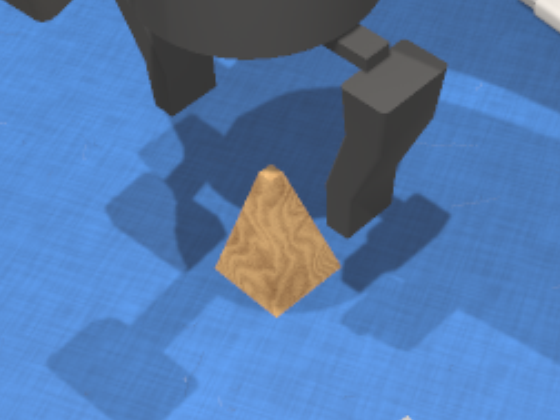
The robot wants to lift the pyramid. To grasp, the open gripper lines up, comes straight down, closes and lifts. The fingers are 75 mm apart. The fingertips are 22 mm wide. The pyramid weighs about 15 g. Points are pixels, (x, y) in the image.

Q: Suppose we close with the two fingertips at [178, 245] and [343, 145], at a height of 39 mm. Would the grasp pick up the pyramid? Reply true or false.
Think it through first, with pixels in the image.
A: Way in: clear.
The fingers overlap it by 13 mm from their tips.
Width at the pads: 13 mm
Once gripped, the pads press on it about 15° from head-on.
Weight: about 15 g
Center of mass: [276, 240], 0 mm horizontally from the middle of where it's gripped
The pads can hold that.
Answer: true
